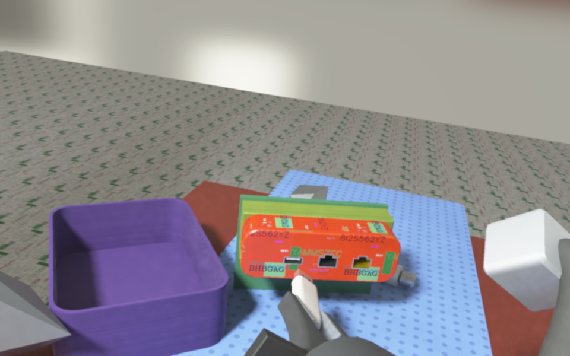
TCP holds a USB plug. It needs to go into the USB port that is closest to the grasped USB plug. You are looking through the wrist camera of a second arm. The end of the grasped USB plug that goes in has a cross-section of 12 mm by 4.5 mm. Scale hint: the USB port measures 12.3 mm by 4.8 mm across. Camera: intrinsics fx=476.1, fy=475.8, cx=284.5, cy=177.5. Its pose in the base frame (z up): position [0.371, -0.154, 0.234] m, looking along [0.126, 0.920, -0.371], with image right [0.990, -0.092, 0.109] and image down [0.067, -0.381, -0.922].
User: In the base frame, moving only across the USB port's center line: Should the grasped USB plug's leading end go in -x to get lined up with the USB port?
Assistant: Yes
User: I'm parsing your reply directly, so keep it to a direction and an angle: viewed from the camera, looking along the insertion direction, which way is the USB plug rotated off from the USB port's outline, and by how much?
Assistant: clockwise 33.3°
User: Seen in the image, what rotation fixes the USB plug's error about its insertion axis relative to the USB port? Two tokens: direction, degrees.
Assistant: anticlockwise 33.3
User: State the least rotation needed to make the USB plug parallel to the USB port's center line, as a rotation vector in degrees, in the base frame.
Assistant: [3, 0, 5]
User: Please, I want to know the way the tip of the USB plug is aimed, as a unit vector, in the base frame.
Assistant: [0.09, 0.99, -0.06]
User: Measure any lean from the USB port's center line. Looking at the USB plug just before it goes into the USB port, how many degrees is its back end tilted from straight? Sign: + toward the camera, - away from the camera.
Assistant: +4.7°
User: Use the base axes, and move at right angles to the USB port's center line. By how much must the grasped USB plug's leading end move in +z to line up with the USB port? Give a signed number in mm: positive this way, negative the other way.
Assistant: -1.2
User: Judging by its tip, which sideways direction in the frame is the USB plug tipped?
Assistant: Right
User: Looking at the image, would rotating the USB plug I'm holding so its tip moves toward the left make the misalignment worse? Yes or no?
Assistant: No
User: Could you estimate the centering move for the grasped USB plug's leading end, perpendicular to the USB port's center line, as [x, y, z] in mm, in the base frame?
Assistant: [-4.4, 0.0, -1.2]
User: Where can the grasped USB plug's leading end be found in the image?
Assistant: [303, 275]
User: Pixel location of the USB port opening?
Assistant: [293, 260]
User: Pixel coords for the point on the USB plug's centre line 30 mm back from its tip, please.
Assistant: [305, 301]
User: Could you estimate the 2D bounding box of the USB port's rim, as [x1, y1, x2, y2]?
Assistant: [284, 257, 302, 264]
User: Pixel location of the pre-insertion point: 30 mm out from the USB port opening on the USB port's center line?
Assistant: [298, 286]
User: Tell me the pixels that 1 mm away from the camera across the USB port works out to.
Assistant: 1.2
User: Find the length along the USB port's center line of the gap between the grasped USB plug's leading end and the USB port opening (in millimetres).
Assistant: 20.0 mm
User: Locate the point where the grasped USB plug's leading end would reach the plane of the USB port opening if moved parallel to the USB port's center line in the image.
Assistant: [299, 259]
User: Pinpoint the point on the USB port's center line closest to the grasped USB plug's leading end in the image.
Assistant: [296, 277]
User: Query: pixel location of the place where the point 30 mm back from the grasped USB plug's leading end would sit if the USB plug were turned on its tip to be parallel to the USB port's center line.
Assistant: [309, 304]
